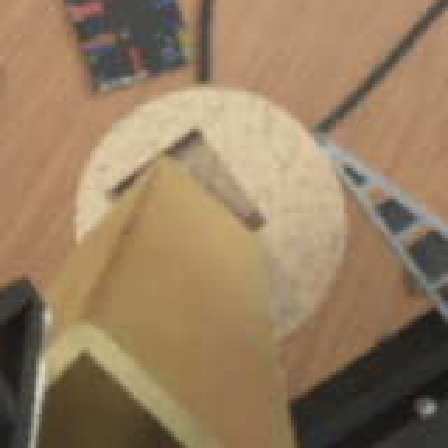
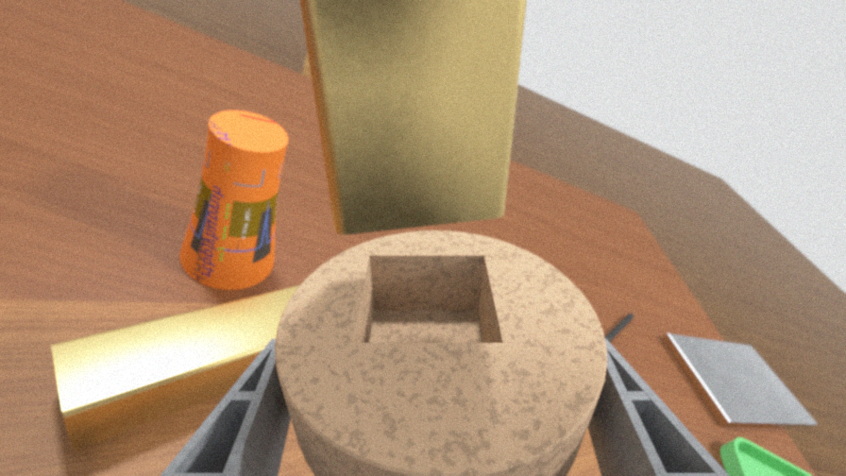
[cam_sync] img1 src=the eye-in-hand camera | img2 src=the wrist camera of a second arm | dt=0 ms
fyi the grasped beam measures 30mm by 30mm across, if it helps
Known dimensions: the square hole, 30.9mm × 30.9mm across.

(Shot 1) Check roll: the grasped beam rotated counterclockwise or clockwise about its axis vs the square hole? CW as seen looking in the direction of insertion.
counterclockwise
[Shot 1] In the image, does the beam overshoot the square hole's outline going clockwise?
No.
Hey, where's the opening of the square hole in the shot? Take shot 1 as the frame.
(184, 208)
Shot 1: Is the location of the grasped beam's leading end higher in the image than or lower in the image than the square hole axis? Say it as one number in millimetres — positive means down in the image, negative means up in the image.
2.2
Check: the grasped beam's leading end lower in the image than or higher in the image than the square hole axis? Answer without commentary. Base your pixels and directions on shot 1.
lower
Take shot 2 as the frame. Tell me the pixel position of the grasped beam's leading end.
(409, 188)
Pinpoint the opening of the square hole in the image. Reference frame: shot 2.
(427, 293)
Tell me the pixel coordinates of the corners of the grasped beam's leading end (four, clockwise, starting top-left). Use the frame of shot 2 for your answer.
(333, 167), (461, 156), (508, 217), (334, 236)
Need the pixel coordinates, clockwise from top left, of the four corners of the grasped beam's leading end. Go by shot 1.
(163, 150), (262, 242), (172, 335), (76, 244)
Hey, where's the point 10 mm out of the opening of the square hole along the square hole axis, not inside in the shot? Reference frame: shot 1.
(183, 217)
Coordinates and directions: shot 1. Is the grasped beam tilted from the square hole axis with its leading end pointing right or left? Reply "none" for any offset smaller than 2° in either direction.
none
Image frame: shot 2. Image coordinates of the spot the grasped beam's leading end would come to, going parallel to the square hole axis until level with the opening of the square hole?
(411, 293)
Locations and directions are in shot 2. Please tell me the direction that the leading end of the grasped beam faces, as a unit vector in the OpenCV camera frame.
[0.01, 0.84, 0.54]
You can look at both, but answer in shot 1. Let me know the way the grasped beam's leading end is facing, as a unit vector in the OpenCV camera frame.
[0.13, -0.02, 0.99]
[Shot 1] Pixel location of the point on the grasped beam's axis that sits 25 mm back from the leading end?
(159, 275)
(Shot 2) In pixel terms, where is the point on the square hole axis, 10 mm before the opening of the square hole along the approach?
(427, 259)
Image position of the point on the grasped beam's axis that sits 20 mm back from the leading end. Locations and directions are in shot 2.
(406, 84)
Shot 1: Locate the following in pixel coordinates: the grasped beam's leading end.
(168, 243)
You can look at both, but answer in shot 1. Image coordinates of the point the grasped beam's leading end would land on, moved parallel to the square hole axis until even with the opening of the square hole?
(172, 216)
